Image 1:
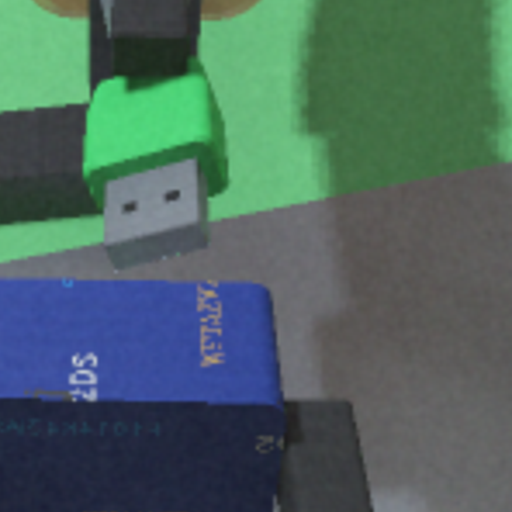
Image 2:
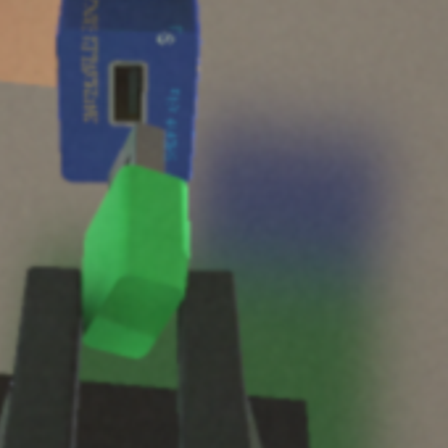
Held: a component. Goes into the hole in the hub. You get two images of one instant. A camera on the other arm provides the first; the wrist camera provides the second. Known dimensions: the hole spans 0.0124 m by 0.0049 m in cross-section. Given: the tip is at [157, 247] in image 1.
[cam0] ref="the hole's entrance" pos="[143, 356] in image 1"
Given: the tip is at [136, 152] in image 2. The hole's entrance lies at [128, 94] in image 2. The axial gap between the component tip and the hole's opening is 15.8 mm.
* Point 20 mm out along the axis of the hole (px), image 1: [144, 232]
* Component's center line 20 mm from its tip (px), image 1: [155, 143]
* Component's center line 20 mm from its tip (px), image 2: [133, 252]
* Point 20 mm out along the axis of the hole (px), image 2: [125, 178]
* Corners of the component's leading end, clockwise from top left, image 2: [136, 119], [164, 128], [135, 182], [108, 174]
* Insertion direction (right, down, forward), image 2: [0.02, -0.59, 0.80]
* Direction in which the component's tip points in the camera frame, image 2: [0.02, -0.59, 0.80]
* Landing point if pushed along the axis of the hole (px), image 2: [137, 87]
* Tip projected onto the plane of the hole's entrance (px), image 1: [158, 347]

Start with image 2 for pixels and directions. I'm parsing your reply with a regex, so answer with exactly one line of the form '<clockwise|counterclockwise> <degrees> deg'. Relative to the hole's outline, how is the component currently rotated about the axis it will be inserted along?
clockwise 21 deg

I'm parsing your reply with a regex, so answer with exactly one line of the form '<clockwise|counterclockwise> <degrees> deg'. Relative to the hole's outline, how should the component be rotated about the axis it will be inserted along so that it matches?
counterclockwise 21 deg

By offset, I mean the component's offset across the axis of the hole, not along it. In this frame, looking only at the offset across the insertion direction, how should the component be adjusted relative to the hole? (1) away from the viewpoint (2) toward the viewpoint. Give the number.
1

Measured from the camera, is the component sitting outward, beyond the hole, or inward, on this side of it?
Inward

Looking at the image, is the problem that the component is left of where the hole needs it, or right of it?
It's right of it.

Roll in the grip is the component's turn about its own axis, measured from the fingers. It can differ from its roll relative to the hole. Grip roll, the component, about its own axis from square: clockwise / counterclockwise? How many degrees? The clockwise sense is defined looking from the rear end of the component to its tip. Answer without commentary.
21° clockwise

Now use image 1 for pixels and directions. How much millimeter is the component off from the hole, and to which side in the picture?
1.5 mm to the right

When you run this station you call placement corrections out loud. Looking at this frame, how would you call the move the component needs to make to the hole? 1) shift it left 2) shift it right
1
